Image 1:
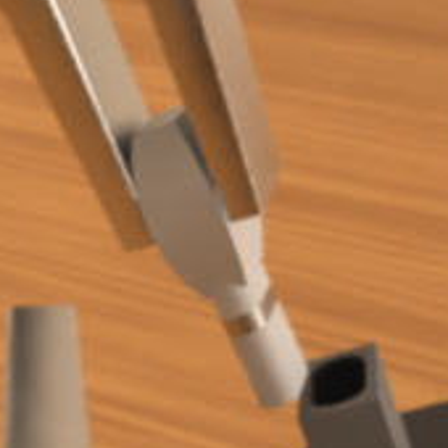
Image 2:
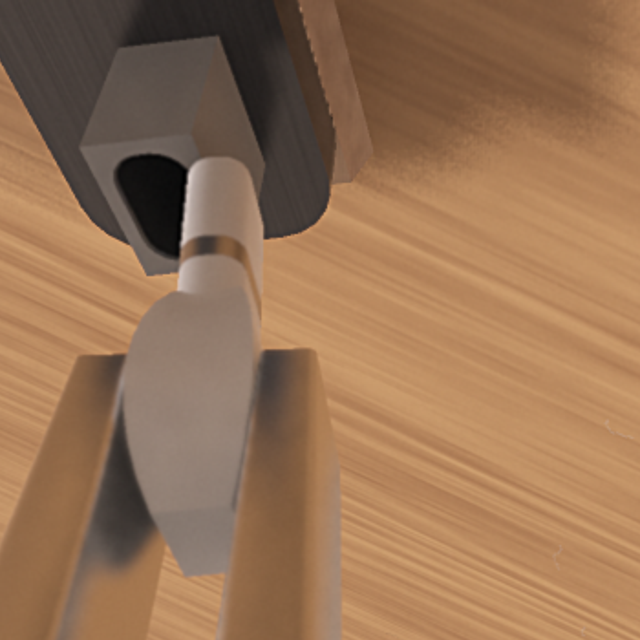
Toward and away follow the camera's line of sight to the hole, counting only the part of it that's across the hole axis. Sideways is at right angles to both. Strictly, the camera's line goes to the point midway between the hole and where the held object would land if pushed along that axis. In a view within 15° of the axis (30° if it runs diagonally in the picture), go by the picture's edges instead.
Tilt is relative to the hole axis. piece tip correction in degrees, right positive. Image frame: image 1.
-3
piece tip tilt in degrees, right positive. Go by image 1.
3
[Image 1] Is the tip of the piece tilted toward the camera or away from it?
toward
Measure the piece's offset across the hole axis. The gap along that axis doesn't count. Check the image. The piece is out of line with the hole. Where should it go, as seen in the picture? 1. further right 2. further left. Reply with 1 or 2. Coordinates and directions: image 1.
1
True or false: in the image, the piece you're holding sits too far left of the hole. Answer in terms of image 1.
True
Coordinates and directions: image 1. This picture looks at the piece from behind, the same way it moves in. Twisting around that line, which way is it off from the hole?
Clockwise.
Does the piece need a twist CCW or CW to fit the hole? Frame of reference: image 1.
It needs a 7° twist CCW.
